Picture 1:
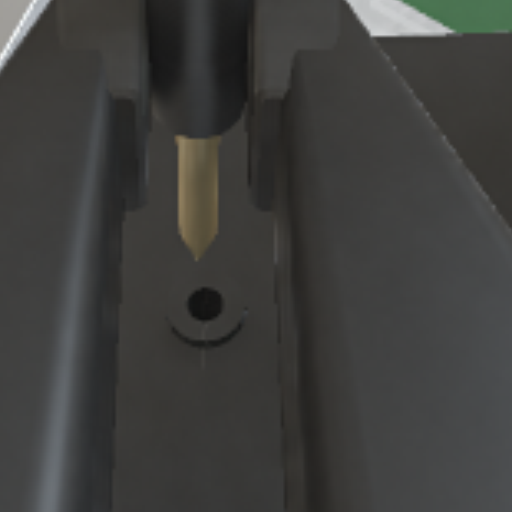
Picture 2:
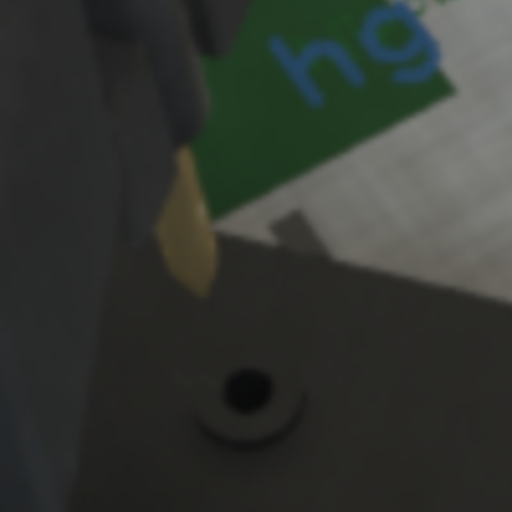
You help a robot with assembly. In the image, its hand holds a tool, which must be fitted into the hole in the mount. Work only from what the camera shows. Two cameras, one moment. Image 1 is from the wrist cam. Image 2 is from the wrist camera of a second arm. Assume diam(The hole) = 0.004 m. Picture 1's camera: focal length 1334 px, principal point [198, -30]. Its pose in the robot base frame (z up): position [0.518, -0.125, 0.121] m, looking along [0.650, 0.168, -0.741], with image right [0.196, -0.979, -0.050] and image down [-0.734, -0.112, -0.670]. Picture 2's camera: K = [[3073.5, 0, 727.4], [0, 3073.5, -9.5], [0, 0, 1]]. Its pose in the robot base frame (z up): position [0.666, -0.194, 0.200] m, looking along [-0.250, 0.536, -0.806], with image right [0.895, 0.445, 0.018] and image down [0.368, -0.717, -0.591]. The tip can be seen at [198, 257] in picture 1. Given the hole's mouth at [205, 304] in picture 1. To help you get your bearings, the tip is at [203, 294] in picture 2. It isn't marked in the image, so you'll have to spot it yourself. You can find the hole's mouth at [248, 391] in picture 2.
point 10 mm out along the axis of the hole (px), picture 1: [200, 256]
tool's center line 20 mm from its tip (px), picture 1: [198, 141]
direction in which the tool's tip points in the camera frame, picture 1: [0.00, 0.67, 0.74]
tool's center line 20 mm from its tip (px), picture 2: [162, 156]
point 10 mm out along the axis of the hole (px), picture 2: [233, 325]
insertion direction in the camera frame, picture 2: [-0.02, 0.59, 0.81]
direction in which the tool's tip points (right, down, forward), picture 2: [0.00, 0.55, 0.83]
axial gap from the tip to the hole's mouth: 13.4 mm
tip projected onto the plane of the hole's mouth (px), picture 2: [224, 383]
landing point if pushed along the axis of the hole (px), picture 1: [204, 321]
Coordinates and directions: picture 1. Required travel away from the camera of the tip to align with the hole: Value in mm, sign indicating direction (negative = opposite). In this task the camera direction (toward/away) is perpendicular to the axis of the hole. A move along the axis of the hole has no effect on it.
2.0
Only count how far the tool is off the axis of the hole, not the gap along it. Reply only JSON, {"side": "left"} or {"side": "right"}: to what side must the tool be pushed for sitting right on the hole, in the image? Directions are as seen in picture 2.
{"side": "right"}
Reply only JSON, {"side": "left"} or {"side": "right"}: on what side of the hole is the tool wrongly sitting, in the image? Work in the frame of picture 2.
{"side": "left"}
